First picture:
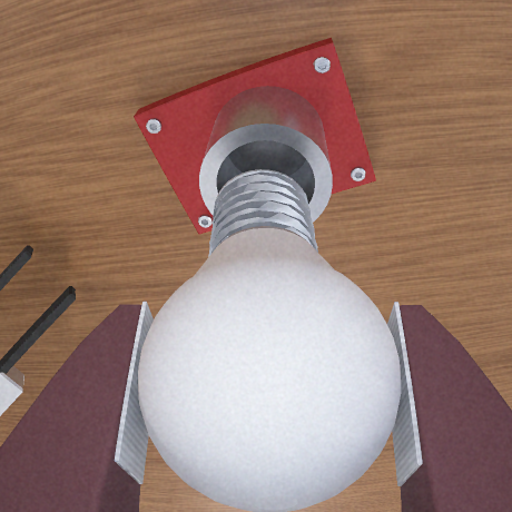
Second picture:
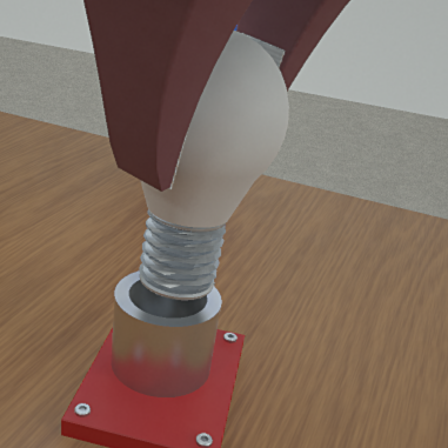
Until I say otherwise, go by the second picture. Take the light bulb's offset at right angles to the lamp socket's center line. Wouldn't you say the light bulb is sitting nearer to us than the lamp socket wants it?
Yes

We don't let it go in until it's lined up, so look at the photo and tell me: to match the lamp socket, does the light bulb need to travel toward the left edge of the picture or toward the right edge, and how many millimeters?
Toward the left edge, 2 mm

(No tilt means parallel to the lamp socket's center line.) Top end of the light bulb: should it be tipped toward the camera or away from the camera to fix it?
toward

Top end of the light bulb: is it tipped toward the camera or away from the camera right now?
away

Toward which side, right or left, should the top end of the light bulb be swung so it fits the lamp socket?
left
